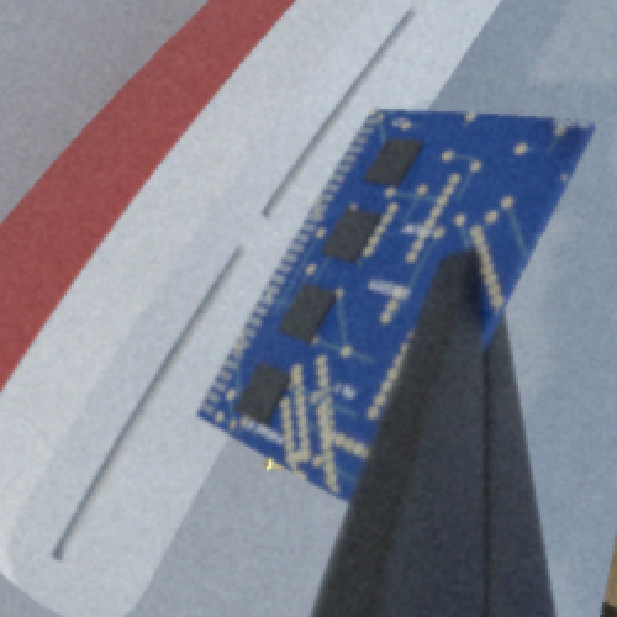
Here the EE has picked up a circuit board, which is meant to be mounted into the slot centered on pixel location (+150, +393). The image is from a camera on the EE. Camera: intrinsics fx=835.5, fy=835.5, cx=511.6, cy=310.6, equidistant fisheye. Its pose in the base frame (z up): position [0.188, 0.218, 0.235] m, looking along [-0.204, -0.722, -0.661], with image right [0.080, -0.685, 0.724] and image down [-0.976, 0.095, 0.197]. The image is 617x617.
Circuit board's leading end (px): (287, 255)
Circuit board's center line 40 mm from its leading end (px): (459, 301)
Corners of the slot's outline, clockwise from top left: (239, 243), (247, 251), (62, 560), (51, 553)
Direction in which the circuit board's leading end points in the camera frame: [-0.77, -0.20, 0.61]
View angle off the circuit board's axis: 36 degrees
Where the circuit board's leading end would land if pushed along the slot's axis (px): (254, 256)
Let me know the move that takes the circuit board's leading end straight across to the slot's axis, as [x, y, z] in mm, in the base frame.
[-20.0, 22.8, 6.1]
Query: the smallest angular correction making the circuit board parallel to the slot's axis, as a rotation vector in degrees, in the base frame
[4, 9, 1]
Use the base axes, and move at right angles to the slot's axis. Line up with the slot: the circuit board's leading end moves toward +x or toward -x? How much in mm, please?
-x, 20.0 mm
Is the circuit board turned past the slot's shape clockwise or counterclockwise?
counterclockwise
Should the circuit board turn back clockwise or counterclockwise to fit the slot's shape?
clockwise
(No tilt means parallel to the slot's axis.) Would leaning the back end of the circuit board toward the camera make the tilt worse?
Yes
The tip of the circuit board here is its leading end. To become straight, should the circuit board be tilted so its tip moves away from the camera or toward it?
It should be tilted so its tip moves toward the camera.
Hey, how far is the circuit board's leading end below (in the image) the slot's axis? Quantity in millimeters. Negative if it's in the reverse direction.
-24.6
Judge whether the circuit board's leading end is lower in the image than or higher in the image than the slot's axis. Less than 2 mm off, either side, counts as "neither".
Higher
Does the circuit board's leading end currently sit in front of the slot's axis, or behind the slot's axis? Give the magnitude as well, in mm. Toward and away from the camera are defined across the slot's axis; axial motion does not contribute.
Behind, 18.8 mm
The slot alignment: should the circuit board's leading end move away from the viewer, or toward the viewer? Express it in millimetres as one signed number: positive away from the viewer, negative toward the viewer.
-18.8
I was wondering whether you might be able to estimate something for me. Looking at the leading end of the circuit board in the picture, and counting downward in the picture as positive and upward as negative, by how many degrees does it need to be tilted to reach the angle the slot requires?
+9°
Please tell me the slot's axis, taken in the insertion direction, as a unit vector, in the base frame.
[-0.14, 0.14, -0.98]
